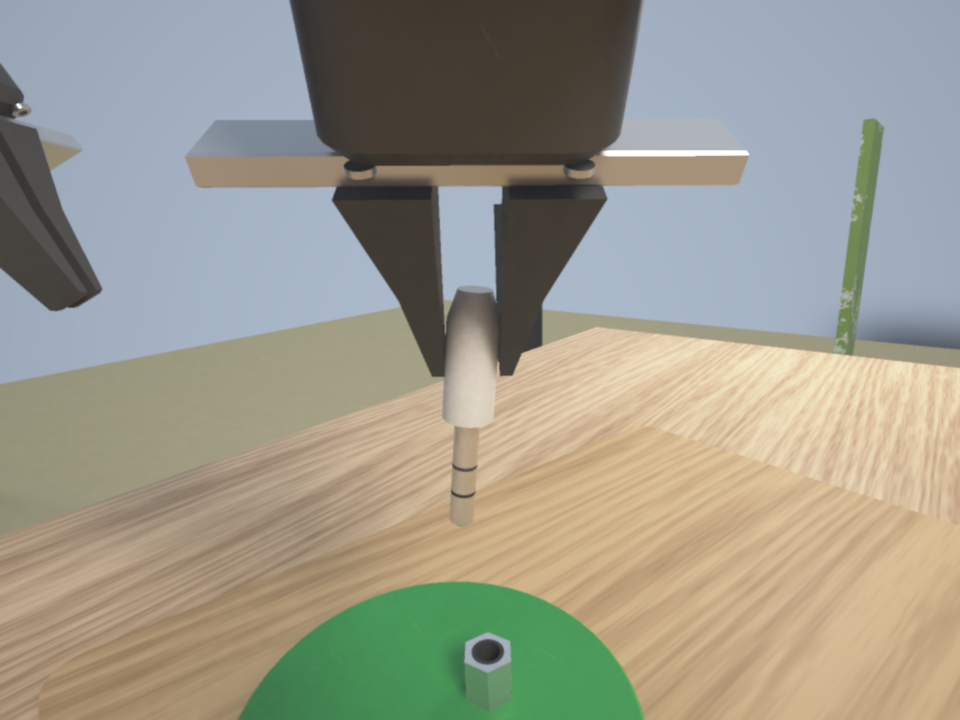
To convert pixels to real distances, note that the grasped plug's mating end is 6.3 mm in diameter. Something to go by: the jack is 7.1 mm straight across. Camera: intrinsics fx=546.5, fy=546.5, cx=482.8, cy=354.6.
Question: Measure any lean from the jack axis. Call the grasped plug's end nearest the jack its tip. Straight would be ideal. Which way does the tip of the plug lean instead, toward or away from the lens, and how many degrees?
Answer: Away from the lens, 4°
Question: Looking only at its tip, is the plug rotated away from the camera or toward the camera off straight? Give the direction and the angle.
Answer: Away from the camera, 4°
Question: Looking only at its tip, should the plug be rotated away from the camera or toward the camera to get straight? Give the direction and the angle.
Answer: Toward the camera, 4°
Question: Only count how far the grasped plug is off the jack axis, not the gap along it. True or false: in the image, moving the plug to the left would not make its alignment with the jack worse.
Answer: False
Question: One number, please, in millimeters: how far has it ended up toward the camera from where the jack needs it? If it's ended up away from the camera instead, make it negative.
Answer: -0.6 mm
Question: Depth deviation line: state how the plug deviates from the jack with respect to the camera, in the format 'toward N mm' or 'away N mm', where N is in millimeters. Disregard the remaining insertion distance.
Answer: away 0.6 mm
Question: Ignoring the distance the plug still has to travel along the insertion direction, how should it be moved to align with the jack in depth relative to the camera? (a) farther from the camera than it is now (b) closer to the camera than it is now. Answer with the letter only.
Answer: b
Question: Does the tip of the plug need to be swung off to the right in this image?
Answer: Yes.
